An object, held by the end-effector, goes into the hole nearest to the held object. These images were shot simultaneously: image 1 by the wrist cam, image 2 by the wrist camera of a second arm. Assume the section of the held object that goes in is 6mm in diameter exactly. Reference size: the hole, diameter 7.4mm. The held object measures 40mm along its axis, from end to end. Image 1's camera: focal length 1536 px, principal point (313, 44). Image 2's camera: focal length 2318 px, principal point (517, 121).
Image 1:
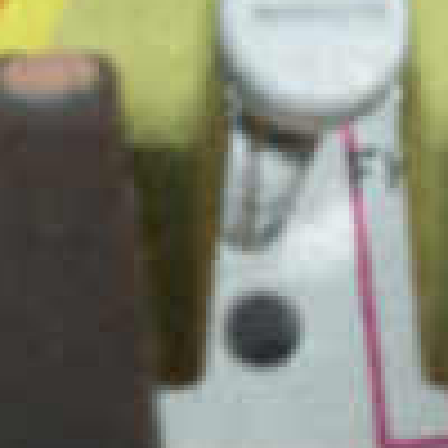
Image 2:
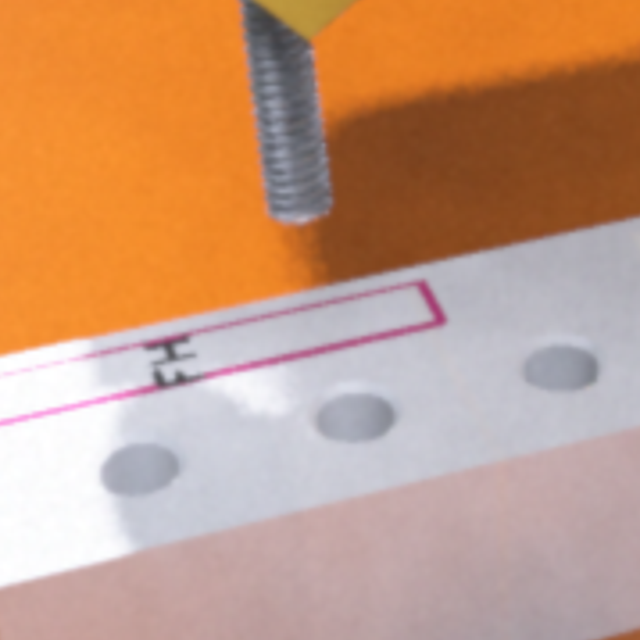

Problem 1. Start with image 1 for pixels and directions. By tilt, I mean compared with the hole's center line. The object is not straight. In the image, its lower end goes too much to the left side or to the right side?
left

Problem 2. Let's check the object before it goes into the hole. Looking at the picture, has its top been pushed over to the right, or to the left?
Right

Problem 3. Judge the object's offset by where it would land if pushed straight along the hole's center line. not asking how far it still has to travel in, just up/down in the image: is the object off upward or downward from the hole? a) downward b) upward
b

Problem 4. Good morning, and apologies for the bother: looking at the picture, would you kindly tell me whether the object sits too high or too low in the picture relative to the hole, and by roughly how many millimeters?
Too high, by 4.0 mm

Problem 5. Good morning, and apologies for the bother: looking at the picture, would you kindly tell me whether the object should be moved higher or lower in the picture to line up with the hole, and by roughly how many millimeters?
Lower, by 4.0 mm

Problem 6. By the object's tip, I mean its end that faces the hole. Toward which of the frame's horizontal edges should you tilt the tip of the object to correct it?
Toward the top edge

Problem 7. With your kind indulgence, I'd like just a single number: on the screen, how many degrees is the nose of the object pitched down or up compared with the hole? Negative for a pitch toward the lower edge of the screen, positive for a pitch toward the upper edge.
-2°

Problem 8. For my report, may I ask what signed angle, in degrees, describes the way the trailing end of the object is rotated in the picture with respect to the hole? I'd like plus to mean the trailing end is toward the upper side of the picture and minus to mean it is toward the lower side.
+2°
